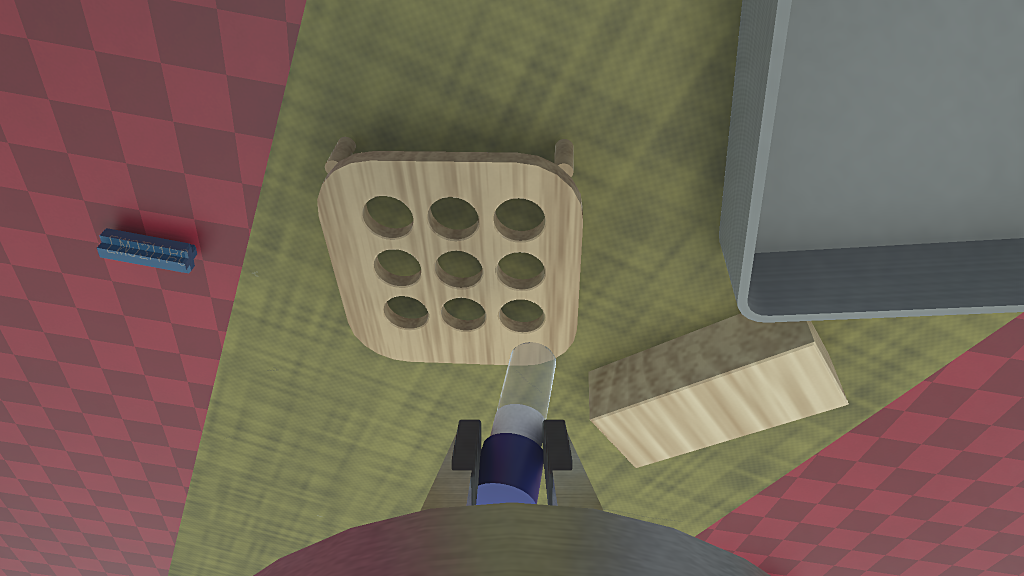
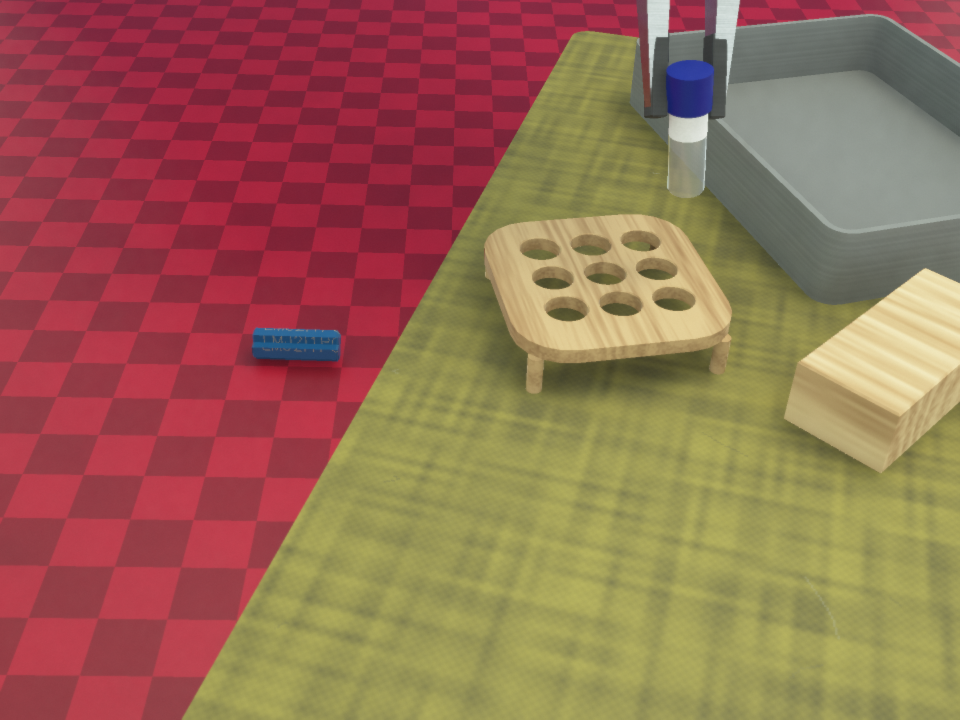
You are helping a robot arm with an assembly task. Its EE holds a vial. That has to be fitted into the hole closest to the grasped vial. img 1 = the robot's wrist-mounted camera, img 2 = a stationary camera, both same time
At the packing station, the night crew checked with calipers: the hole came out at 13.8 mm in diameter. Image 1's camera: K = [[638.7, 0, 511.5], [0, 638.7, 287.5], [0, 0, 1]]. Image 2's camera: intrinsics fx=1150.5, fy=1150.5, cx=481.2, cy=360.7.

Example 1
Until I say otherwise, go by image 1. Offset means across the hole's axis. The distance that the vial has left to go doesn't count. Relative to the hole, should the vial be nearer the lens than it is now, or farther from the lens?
Nearer

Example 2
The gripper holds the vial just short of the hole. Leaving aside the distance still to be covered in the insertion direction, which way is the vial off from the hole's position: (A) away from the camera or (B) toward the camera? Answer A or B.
A

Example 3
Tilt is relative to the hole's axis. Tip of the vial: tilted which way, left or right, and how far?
6.3° to the right

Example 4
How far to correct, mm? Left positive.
5.3 mm

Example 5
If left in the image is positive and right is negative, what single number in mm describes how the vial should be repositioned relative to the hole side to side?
+5.3 mm

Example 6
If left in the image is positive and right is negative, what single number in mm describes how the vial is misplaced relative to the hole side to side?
-5.3 mm
